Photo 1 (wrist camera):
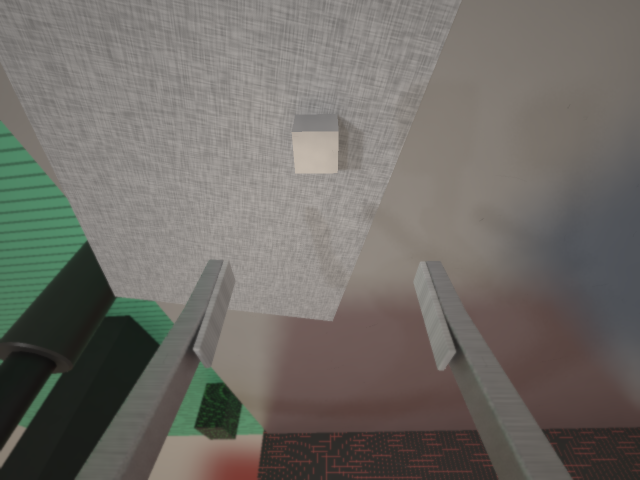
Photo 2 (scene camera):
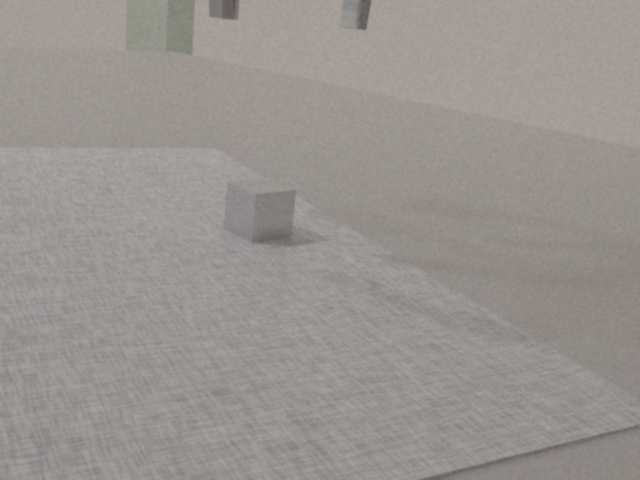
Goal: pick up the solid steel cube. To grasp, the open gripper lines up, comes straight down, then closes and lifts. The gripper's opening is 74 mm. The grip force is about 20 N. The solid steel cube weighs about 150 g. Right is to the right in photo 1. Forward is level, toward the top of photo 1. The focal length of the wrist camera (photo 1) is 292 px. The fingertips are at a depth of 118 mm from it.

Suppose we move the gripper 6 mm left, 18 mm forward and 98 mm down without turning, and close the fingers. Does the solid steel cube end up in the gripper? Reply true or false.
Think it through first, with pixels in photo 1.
Open fingertips: (254, 128) and (375, 128)
Their height above the table: 14 mm
Way in: clear.
The fingers overlap it by 12 mm from their tips.
Width at the pads: 26 mm
Once gripped, the pads press on it head-on.
Weight: about 150 g
Center of mass: (316, 143), 10 mm horizontally from the middle of where it's gripped
The pads can hold that.
Answer: true

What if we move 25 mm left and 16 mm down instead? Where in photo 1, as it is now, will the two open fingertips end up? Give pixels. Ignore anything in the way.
(185, 242) and (351, 243)

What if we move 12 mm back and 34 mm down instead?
(252, 236) and (395, 237)

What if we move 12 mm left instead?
(204, 270) and (387, 271)

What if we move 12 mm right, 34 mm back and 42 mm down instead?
(281, 254) and (407, 255)

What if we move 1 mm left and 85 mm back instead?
(260, 362) and (382, 364)

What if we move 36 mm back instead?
(247, 319) and (399, 320)

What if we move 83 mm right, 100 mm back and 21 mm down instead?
(389, 344) and (497, 345)

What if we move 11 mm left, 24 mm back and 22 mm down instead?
(230, 269) and (373, 269)
